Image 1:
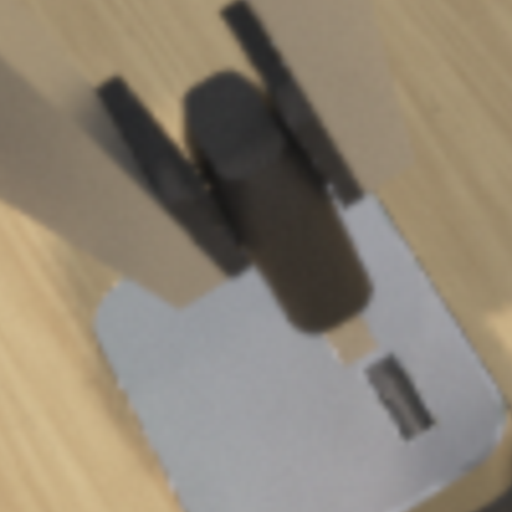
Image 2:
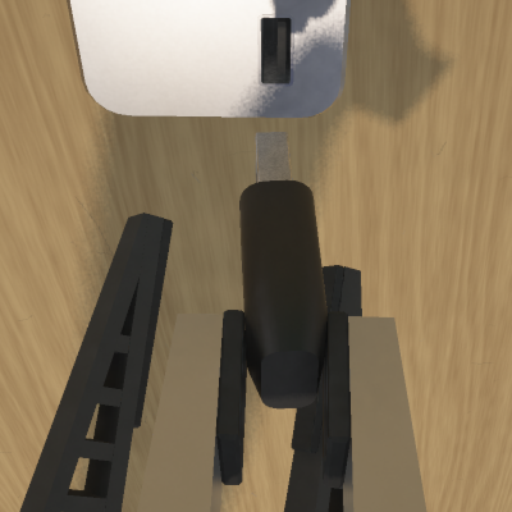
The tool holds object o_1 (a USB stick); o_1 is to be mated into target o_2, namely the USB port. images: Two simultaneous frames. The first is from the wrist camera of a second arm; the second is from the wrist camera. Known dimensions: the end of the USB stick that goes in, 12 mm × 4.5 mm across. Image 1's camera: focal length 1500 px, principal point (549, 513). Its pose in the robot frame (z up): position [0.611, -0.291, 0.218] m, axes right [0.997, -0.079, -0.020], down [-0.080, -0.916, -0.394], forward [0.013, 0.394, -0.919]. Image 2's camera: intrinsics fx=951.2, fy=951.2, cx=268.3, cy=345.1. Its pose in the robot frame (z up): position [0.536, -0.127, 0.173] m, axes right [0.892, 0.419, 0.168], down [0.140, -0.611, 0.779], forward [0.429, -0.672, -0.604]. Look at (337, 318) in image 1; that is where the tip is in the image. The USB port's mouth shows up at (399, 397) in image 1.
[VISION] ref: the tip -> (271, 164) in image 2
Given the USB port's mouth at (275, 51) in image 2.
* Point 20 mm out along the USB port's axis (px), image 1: (351, 333)
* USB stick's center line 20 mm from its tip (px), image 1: (288, 227)
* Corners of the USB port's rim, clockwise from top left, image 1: (362, 370), (393, 351), (437, 424), (405, 443)
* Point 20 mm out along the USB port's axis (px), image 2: (273, 134)
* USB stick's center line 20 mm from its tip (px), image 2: (279, 268)
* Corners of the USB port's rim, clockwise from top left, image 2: (260, 17), (291, 17), (290, 83), (261, 83)
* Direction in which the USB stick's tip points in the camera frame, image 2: [-0.06, -0.79, 0.61]
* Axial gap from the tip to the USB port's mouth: 25.6 mm
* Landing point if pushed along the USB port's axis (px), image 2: (274, 55)
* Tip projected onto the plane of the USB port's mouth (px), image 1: (401, 402)
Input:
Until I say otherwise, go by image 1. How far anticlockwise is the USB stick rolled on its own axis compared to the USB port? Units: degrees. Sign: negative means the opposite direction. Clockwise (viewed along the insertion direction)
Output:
0.0
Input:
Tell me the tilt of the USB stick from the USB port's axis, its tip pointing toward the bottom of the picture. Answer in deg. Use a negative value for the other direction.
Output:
2.3
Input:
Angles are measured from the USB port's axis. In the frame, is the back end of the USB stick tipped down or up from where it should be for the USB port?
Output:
up
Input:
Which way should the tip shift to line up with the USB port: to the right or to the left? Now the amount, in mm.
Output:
0.2 mm left
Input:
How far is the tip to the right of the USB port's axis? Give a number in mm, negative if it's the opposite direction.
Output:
0.2
